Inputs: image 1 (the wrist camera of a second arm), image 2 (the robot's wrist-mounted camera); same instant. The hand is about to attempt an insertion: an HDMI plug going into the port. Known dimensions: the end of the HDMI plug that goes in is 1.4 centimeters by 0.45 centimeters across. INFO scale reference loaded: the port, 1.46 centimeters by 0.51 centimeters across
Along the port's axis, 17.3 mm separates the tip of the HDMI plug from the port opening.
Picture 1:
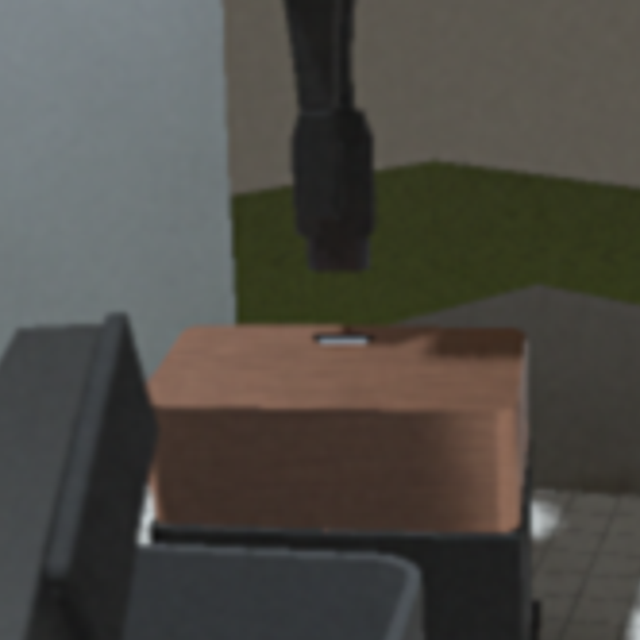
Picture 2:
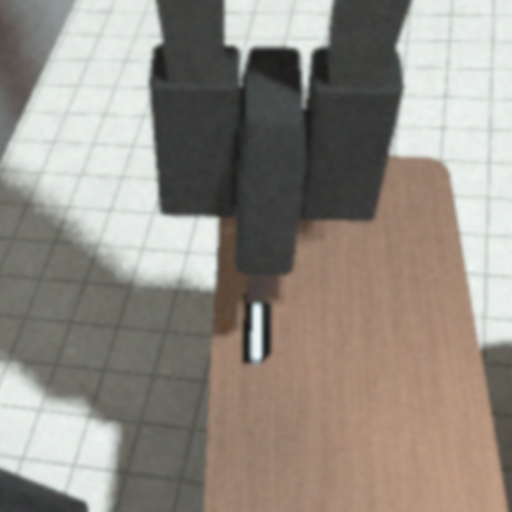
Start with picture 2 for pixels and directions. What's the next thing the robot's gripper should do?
It's lined up and straight, so guide it straight in.
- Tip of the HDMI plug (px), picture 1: [338, 268]
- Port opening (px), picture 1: [343, 338]
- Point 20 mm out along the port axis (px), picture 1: [338, 257]
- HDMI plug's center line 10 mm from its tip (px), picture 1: [336, 227]
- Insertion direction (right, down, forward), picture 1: [0.00, 0.92, 0.38]
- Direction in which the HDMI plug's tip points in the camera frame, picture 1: [0.00, 0.92, 0.39]
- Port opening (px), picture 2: [257, 328]
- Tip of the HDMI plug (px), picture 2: [262, 267]
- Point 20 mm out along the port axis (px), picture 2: [261, 256]
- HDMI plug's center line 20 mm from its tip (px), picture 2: [268, 178]
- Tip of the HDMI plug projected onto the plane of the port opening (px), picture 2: [258, 328]
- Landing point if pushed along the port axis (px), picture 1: [342, 338]
